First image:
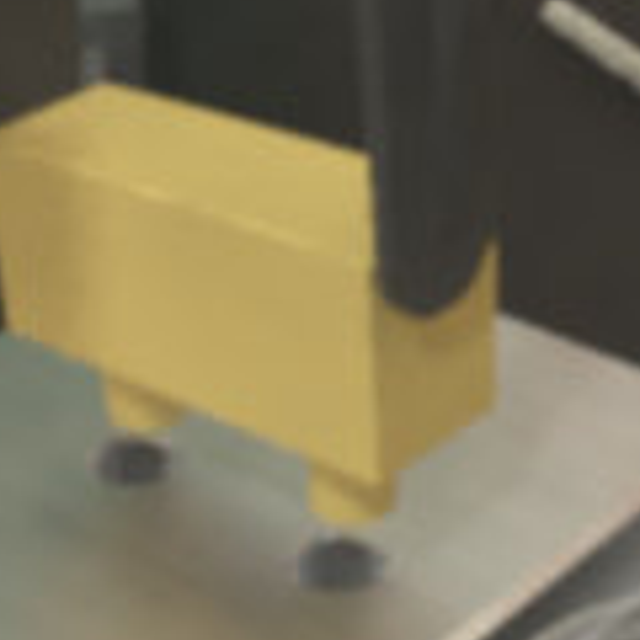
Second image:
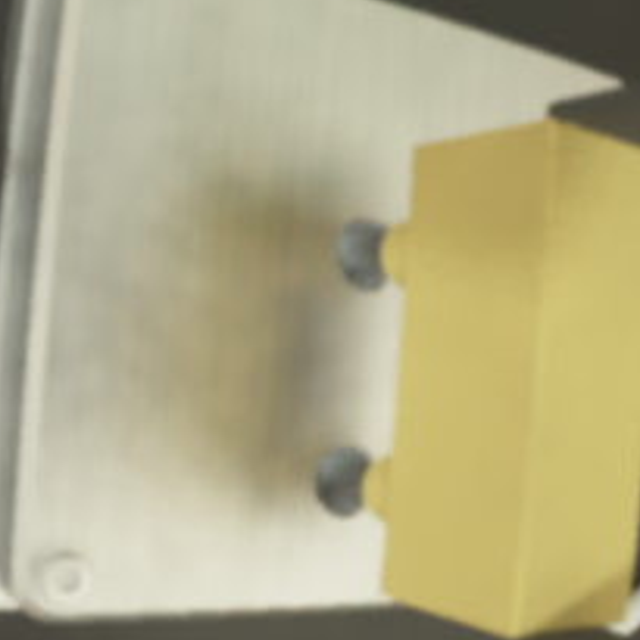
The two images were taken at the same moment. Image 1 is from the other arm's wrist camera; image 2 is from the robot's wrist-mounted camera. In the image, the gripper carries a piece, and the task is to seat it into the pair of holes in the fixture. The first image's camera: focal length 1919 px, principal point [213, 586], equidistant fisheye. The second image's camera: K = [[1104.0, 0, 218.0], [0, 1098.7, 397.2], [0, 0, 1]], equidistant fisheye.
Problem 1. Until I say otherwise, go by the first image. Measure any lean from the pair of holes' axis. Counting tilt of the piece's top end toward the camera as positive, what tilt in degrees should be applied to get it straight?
2°

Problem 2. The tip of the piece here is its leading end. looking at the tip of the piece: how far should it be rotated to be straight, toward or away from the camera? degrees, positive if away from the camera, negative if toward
+2°

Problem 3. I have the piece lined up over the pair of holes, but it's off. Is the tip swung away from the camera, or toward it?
Toward the camera.

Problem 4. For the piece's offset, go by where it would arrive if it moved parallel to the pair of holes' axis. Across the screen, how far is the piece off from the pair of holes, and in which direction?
1.9 mm to the right

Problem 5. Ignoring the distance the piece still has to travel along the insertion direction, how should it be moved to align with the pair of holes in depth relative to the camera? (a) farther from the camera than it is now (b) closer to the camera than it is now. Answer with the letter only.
b

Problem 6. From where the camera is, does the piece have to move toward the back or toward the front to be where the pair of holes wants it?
front

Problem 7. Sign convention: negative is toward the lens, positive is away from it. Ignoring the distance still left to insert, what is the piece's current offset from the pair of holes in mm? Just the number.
1.9
